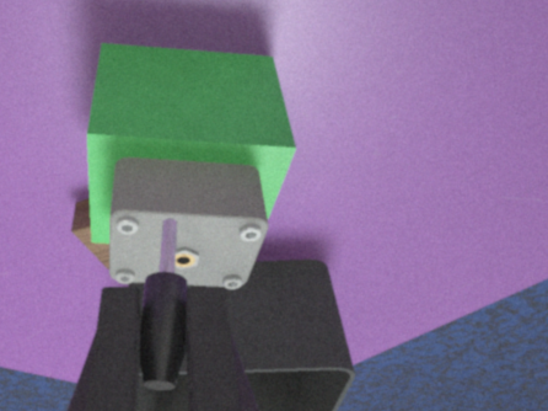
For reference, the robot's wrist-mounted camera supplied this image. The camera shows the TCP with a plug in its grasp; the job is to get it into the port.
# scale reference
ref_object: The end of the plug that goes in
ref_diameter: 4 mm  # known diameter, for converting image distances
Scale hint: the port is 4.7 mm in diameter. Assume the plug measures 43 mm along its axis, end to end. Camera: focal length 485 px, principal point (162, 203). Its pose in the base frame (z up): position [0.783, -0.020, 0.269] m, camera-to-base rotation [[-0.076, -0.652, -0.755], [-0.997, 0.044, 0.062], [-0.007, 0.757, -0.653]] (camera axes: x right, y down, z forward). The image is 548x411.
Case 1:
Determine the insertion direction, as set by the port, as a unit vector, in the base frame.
[0.00, 0.00, -1.00]
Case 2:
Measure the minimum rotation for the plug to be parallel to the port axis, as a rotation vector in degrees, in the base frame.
[4, 4, 0]
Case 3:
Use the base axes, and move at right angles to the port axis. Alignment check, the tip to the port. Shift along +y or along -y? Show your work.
Move right ≈ 3.7 mm, along [-0.04, -1.00, 0.00]
Move farther from the camera ≈ 31.3 mm, along [-1.00, 0.04, 0.00]
y: 3.7 × -1.0 + 31.3 × 0.04 = -2.4 mm
So: -y
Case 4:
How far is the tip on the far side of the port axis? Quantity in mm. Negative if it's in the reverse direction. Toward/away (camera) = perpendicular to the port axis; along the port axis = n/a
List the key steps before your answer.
Tip at (170, 221), port at (183, 260)
Gap along the axis ≈ 8.5 mm
Pushed straight in, it lands at (170, 197)
Its miss has a component of 63.2 px closer to the camera
Scale that way ≈ 2.02 px/mm
Offset = 63.2 / 2.02 = 31.3 mm
So: -31.3
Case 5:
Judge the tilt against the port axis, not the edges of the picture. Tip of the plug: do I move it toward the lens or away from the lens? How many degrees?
Away from the lens, 4°
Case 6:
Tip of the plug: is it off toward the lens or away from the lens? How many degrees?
Toward the lens, 4°
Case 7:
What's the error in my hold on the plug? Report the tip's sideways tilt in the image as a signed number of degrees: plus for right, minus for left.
3°
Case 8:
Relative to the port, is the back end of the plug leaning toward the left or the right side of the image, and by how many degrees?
Toward the left side, 3 degrees
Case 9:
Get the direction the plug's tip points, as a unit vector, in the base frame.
[0.07, -0.06, -1.00]
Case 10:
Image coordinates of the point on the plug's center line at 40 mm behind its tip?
(160, 373)
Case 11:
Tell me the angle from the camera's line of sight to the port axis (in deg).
56 degrees
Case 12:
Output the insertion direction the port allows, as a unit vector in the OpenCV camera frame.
[0.01, -0.76, 0.65]
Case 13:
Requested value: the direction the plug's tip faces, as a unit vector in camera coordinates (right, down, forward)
[0.06, -0.80, 0.59]
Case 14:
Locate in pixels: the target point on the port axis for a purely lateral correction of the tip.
(184, 283)
